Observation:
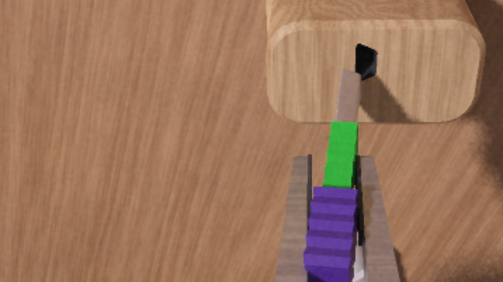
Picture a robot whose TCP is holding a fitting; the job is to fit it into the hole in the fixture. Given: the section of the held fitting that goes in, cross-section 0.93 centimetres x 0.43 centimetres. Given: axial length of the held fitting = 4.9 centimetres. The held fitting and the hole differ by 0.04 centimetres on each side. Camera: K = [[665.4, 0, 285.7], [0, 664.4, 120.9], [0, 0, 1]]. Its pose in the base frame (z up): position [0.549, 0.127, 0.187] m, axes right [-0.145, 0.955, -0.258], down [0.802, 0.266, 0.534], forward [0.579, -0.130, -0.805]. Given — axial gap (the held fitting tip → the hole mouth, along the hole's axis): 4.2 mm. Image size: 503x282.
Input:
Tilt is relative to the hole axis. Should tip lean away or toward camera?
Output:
away
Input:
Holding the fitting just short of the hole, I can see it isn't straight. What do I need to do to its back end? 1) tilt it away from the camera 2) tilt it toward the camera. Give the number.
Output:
2
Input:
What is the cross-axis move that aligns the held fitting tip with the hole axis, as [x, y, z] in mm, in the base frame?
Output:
[-3.1, 2.9, -0.8]
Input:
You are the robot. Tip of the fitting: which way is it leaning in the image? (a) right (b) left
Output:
a
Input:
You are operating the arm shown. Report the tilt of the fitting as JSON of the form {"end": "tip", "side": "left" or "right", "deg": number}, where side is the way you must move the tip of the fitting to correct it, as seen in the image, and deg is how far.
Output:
{"end": "tip", "side": "left", "deg": 10}
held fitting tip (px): (351, 82)
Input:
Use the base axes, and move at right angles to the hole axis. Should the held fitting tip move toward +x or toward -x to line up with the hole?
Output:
-x
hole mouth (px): (366, 63)
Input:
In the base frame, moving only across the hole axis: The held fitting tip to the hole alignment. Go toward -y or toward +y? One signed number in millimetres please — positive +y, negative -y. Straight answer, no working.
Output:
2.9
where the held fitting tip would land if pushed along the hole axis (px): (350, 73)
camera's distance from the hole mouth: 15.4 cm
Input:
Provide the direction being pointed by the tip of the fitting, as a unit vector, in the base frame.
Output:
[-0.30, -0.15, -0.94]
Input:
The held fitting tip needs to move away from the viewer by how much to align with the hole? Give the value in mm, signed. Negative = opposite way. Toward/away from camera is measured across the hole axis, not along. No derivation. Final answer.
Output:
-2.1
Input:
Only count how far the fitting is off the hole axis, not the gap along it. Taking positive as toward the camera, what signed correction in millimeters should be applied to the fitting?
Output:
+2.1 mm
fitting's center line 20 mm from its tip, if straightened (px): (356, 131)
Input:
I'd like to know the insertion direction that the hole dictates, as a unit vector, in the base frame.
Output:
[0.04, -0.22, -0.97]
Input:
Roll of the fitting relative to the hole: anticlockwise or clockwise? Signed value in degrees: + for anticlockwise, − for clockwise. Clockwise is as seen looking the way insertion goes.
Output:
2
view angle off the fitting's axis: 49°
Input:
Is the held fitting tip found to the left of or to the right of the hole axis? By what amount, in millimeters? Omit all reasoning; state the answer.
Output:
3.8 mm left
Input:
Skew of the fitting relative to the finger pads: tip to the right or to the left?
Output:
right
